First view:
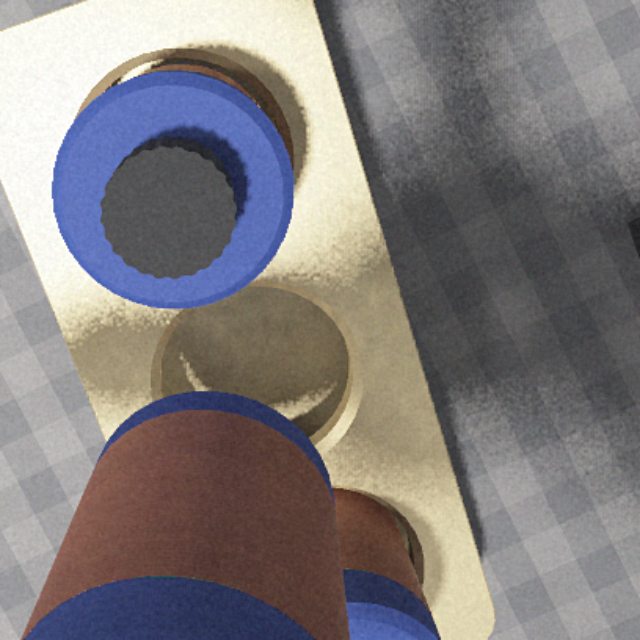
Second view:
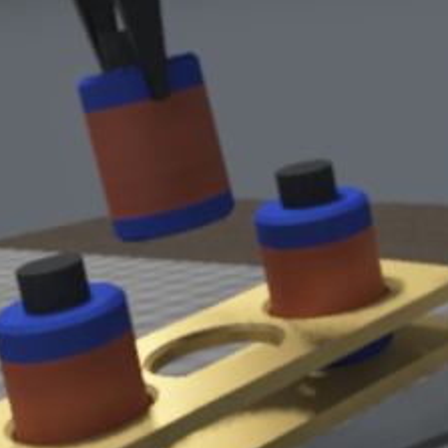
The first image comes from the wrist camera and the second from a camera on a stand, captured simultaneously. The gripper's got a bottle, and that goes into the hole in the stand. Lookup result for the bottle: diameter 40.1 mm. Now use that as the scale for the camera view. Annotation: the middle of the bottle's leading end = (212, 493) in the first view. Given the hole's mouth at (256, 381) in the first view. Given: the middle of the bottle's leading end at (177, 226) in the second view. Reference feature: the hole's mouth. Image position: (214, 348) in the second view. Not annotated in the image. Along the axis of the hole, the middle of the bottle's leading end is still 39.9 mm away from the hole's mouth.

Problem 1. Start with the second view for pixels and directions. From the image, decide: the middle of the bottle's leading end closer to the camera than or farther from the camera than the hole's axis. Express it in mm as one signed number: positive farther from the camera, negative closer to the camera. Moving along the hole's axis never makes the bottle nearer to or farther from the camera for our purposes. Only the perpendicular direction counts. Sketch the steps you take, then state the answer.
The second view: leading end at (177, 226), hole at (214, 348)
The first view: leading end at (212, 493), hole at (256, 381)
Let g be the gap along the axis, d the offset away from the second view's camera, and s the offset to the right in the second view
s ≈ -3.7 mm
In the second view it looks 40.8 mm out along the axis: 0.95 g + 0.31 d = 40.8
In the first view it looks -10.0 mm across the axis (right is positive): -0.91 d + 0.42 s = -10.0
Solving: g = 39.9 mm, d = 9.3 mm
Answer: 9.3
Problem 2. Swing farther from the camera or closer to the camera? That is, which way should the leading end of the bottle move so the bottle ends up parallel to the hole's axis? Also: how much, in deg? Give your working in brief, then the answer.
If it were straight, the bottle would be seen about 77° from end-on
It's seen about 82° from end-on
Its rear end leans 82 - 77 = 5° farther from the camera, so its leading end points closer to the camera
Answer: Farther, 5 deg
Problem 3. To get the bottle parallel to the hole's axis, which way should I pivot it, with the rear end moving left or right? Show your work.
Leading end at (177, 226)
50 mm back along its center line: (139, 76)
If it were straight, that would be at (145, 75)
The difference has a component of 6.6 px left
At about 3.13 px/mm, that's 6.6 / 3.13 = 2.1 mm
Its rear end leans asin(2.1 / 50) = 2° that way, so its leading end points right
Answer: Right
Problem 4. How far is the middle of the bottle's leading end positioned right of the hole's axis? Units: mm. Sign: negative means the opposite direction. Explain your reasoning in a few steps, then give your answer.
Leading end at (177, 226), hole at (214, 348)
Gap along the axis ≈ 39.9 mm
Pushed straight in, it lands at (201, 342)
Its miss has a component of 11.4 px left
Scale that way ≈ 3.08 px/mm
Offset = 11.4 / 3.08 = 3.7 mm
Answer: -3.7
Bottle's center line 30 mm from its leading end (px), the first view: (191, 637)
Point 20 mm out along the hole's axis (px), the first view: (263, 428)
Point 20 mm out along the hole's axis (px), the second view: (201, 289)
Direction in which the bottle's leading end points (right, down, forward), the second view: [0.24, 0.97, 0.07]
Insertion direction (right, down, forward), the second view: [0.19, 0.97, 0.15]
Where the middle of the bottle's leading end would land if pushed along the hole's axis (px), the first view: (211, 385)
